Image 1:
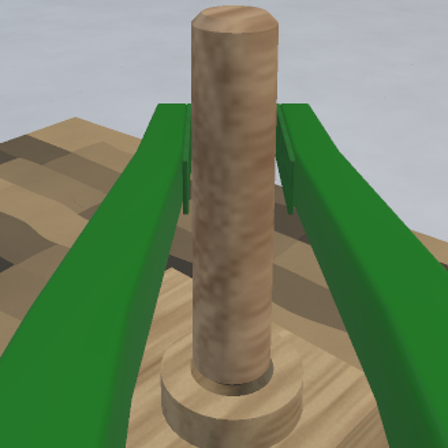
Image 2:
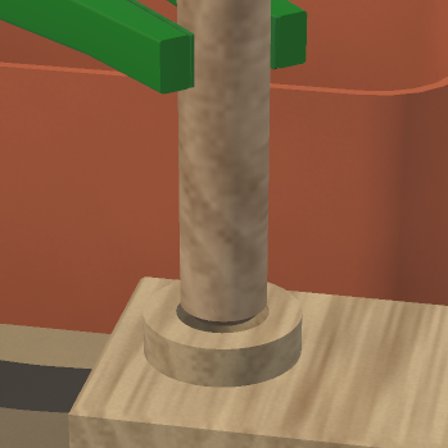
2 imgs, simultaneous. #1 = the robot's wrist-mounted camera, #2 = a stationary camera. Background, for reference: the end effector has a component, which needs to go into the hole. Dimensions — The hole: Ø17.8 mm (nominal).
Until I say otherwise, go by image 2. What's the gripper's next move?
It's lined up and straight, so slide it straight in.
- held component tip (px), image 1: (231, 365)
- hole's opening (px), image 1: (231, 366)
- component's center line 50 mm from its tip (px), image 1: (233, 147)
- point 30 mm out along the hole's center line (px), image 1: (233, 240)
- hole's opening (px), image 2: (222, 311)
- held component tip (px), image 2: (223, 310)
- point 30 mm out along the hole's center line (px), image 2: (222, 166)
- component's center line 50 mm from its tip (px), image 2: (223, 61)
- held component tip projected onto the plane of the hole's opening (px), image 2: (223, 311)
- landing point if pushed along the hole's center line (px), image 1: (231, 365)
